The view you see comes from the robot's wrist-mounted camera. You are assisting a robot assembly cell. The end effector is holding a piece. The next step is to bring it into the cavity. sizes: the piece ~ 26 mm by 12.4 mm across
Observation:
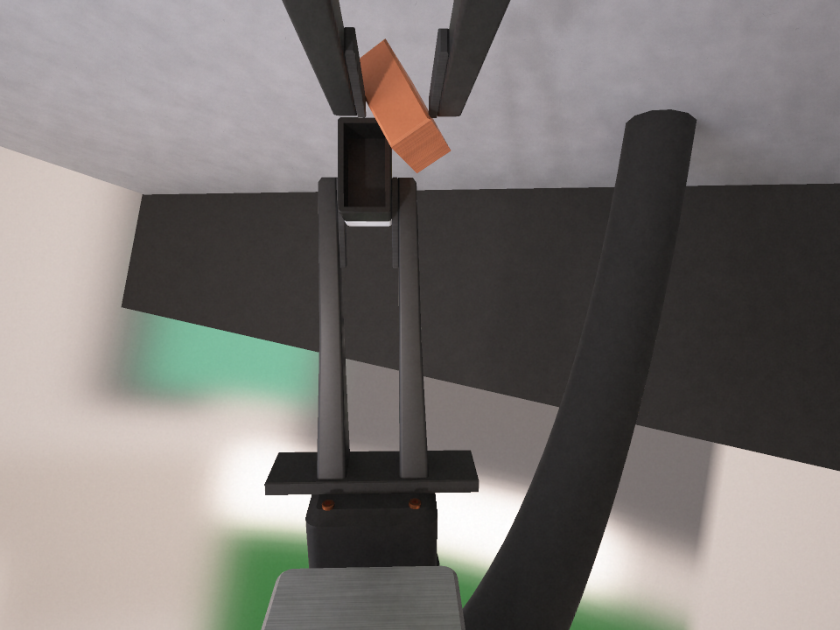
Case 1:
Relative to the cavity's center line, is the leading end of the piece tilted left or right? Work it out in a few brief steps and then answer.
Leading end at (415, 128)
20 mm back along its center line: (394, 101)
If it were straight, that would be at (417, 99)
The difference has a component of 23.2 px left
At about 3.67 px/mm, that's 23.2 / 3.67 = 6.3 mm
Its rear end leans asin(6.3 / 20) = 18° that way, so its leading end points right
Answer: Right
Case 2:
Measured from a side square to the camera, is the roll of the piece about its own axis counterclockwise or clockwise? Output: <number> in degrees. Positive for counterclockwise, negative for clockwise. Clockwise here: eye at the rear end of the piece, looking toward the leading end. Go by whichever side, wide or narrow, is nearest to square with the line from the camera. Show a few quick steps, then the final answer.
Across its leading end, its midline runs from (400, 138) to (430, 117)
Square to the camera, that would run from (401, 140) to (429, 116)
So it's rolled about 8° clockwise
Answer: -8
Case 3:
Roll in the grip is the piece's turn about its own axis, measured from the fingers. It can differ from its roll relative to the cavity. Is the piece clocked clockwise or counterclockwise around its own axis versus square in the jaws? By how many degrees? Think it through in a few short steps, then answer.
Across its leading end, its midline runs from (400, 138) to (430, 117)
Square in the fingers, that would run from (398, 130) to (432, 126)
So it's rolled about 29° counterclockwise
Answer: Counterclockwise, 29 degrees
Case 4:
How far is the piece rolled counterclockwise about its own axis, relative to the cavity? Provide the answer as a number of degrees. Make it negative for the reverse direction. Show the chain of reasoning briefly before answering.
Across its leading end, its midline runs from (400, 138) to (430, 117)
Matched to the cavity, that would run from (398, 130) to (432, 126)
So it's rolled about 29° counterclockwise
Answer: 29
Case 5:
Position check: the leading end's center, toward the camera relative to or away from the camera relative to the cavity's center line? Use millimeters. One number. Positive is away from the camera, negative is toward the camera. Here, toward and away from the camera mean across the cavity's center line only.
9.6
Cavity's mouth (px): (364, 164)
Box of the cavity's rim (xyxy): [343, 122, 385, 206]
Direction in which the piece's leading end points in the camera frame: [0.29, -0.02, 0.96]
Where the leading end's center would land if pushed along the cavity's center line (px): (414, 132)
